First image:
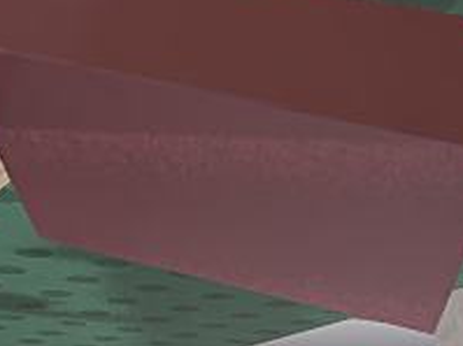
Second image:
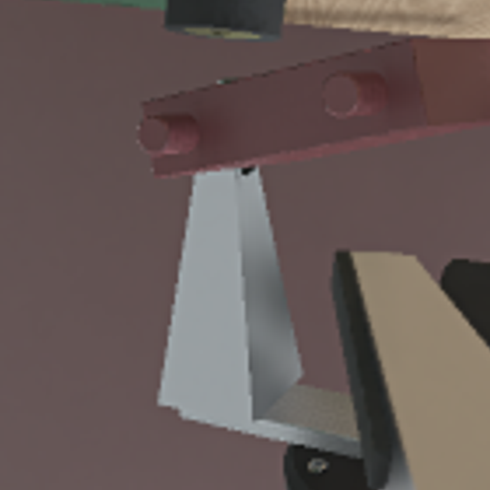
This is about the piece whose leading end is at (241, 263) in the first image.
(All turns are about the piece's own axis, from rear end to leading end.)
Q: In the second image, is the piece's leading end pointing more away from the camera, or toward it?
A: toward
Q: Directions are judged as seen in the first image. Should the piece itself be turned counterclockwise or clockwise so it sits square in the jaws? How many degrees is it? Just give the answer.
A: counterclockwise, 13.9 deg
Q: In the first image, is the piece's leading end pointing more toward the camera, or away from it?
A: away
